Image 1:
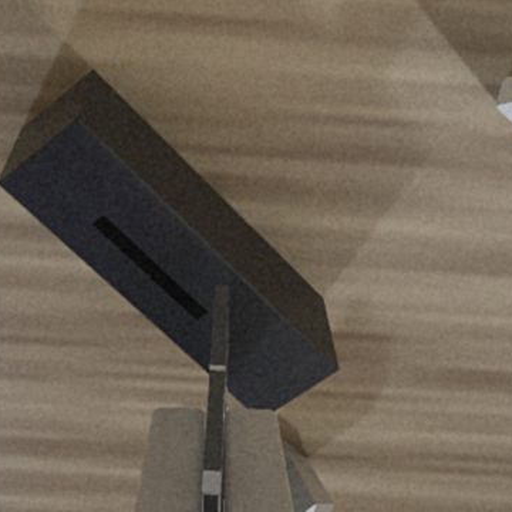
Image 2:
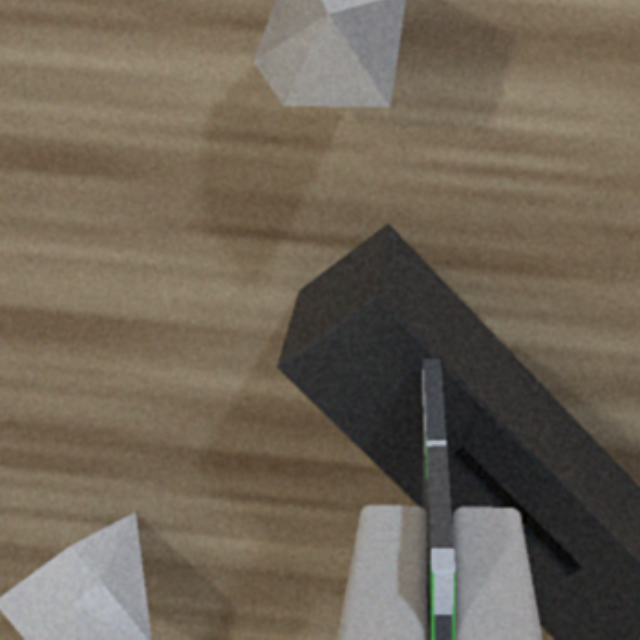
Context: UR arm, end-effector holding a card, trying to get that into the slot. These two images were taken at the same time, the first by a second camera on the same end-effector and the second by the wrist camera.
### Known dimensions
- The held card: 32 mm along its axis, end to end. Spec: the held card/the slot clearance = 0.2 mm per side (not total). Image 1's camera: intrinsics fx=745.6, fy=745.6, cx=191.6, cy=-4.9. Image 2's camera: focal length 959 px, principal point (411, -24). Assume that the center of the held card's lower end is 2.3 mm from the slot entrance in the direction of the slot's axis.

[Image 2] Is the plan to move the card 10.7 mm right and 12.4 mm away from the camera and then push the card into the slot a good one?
No. Tilt the card's rear end 4 degrees left and 4 degrees away from the camera, pivoting on its leading end. Turn it 41 degrees counterclockwise, as seen from its rear end. Then make that move, and slide it straight in.
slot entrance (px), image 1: (151, 269)
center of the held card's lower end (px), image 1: (221, 342)
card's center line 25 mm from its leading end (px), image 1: (213, 501)
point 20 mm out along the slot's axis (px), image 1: (142, 371)
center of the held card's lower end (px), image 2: (431, 444)
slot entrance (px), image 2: (516, 513)
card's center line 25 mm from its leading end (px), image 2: (440, 617)
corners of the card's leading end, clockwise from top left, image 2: (423, 358), (440, 358), (439, 527), (423, 527)
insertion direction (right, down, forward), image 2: [0.06, -0.27, 0.96]
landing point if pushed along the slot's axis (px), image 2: (432, 431)
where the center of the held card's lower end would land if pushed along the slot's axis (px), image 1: (221, 331)

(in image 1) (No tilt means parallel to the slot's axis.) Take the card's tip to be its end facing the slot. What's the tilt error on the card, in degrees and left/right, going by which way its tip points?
4° right

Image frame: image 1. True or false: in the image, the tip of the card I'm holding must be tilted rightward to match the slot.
False
